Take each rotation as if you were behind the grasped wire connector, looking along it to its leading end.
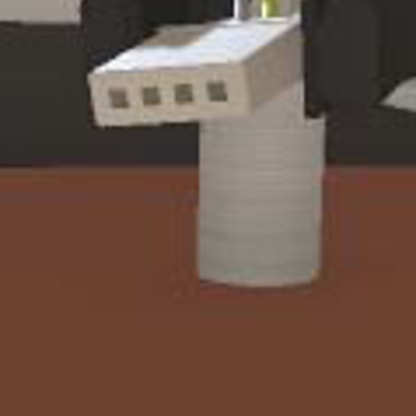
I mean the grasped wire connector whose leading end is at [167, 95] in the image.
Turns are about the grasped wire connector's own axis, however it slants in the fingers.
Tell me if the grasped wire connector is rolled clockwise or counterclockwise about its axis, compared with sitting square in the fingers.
clockwise
